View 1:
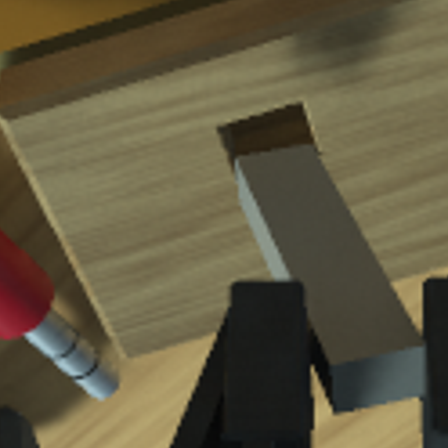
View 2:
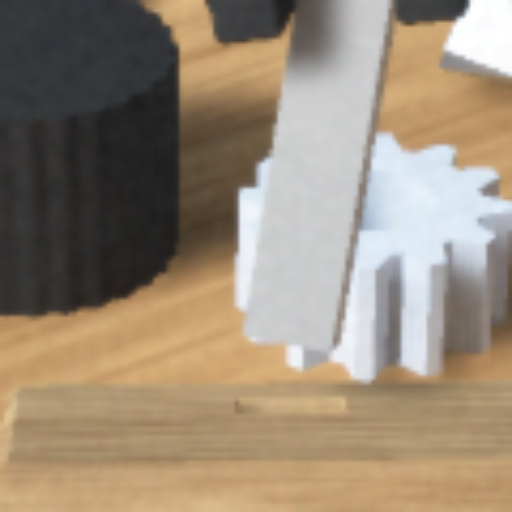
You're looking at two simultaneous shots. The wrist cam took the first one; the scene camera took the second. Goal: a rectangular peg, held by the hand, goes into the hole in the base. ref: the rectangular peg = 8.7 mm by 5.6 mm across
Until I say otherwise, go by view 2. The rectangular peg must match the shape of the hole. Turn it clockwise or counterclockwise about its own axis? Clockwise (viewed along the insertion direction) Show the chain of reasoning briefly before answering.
Across its leading end, its midline runs from (247, 330) to (335, 348)
Matched to the hole, that would run from (246, 332) to (336, 346)
So it's rolled about 13° clockwise
=> Counterclockwise

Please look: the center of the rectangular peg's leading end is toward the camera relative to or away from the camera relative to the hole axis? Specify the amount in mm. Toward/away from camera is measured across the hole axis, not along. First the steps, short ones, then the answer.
View 2: leading end at (291, 339), hole at (291, 406)
View 1: leading end at (275, 172), hole at (269, 140)
Let g be the gap along the axis, d the offset away from view 2's camera, and s the offset to the right in view 2
s ≈ 0.0 mm
In view 2 it looks 6.3 mm out along the axis: 0.98 g + 0.2 d = 6.3
In view 1 it looks 3.6 mm out along the axis: 0.49 g - 0.86 d - 0.11 s = 3.6
Solving: g = 6.5 mm, d = -0.5 mm
=> Toward, 0.5 mm

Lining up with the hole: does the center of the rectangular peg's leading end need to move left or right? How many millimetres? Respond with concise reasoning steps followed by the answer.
Leading end at (291, 339), hole at (291, 406)
Gap along the axis ≈ 6.5 mm
Pushed straight in, it lands at (291, 407)
Its miss has a component of 0.4 px right
Scale that way ≈ 10.38 px/mm
Offset = 0.4 / 10.38 = 0.0 mm
=> 0.0 mm

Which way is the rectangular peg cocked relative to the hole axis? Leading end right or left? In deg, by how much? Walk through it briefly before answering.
Leading end at (291, 339)
30 mm back along its center line: (344, 20)
If it were straight, that would be at (292, 16)
The difference has a component of 52.6 px right
At about 10.79 px/mm, that's 52.6 / 10.79 = 4.9 mm
Its tail end leans asin(4.9 / 30) = 9° that way, so its leading end points left
=> Left, 9°
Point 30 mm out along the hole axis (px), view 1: (292, 293)
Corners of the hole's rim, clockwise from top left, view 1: (218, 127), (302, 102), (319, 153), (237, 177)
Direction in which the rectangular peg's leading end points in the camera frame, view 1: [-0.31, -0.60, 0.74]
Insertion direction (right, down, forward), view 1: [-0.15, -0.65, 0.75]
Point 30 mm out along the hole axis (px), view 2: (291, 87)
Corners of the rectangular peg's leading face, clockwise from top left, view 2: (242, 335), (253, 326), (340, 343), (330, 352)
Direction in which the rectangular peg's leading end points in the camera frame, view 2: [-0.16, 0.92, 0.35]
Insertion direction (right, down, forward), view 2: [0.00, 0.94, 0.35]
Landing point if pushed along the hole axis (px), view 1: (270, 143)
